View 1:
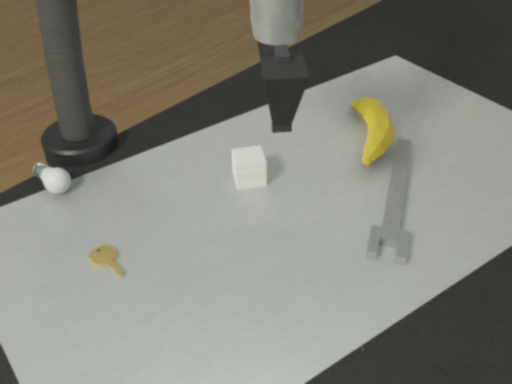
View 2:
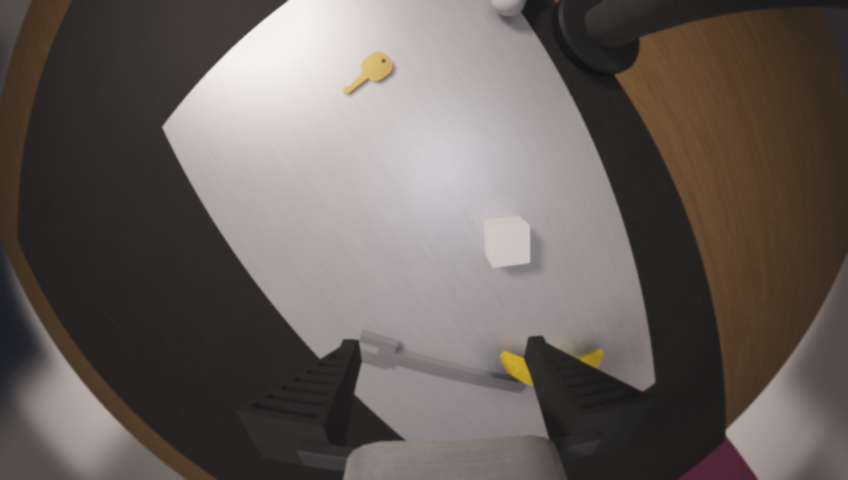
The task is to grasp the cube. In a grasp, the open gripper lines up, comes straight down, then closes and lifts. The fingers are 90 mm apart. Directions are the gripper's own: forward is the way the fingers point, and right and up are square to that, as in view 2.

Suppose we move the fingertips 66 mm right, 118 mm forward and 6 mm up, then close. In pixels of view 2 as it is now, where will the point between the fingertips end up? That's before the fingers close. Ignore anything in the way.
[509, 259]

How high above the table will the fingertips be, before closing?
16 mm

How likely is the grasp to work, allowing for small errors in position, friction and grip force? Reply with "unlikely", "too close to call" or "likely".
likely
